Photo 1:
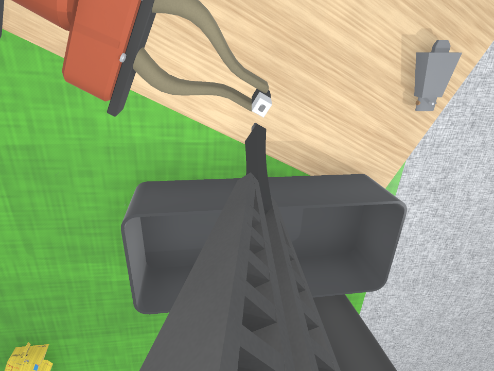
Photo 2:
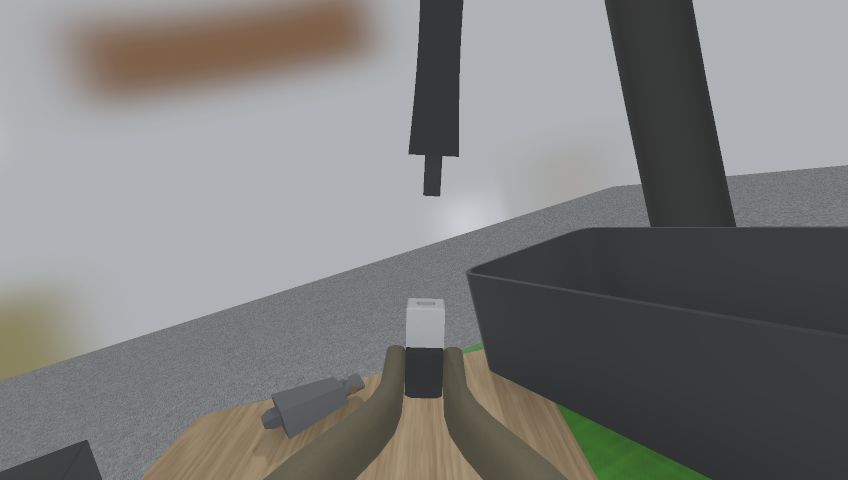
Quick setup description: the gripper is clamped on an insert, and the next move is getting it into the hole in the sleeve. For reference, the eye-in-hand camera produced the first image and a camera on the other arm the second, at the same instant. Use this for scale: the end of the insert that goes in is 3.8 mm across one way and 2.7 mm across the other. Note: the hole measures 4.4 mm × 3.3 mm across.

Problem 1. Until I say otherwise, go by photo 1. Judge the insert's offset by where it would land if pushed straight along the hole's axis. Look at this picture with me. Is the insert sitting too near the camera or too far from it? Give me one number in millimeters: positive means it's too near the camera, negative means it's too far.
+2.2 mm
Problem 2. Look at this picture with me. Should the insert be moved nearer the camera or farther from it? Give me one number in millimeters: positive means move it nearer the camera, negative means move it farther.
-2.2 mm
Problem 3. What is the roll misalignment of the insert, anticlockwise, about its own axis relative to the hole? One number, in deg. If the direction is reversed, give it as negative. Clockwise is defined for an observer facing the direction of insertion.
-1
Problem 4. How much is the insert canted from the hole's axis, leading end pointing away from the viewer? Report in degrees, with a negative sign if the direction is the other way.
-1
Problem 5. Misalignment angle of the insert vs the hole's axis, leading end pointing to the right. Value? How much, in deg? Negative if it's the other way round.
0
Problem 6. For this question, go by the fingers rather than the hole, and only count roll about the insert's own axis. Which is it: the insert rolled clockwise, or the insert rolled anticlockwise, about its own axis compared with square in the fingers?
anticlockwise
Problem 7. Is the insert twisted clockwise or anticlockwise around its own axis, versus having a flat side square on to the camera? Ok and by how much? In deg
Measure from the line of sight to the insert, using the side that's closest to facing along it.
Hard to tell from this view: probably between 50 deg clockwise and 13 deg clockwise. A closer look or another angle would help.
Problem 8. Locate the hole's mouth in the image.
(261, 108)
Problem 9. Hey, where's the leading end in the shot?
(255, 126)
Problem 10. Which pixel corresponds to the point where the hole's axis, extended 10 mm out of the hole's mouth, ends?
(262, 115)
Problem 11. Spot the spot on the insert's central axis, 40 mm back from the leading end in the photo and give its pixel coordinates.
(256, 174)
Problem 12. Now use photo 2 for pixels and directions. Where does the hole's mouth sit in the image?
(426, 303)
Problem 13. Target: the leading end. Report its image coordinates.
(431, 195)
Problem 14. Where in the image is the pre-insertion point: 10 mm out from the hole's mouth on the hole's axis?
(427, 263)
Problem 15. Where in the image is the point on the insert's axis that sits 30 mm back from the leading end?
(438, 55)
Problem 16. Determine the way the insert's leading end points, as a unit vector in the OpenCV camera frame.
[-0.05, 0.98, 0.18]
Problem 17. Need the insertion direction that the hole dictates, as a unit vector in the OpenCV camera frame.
[-0.03, 0.98, 0.19]
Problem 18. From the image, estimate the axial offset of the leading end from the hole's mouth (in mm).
26.9 mm
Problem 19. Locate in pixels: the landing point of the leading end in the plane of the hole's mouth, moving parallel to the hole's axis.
(428, 309)
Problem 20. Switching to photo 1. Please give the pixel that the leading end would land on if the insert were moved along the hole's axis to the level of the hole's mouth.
(254, 105)
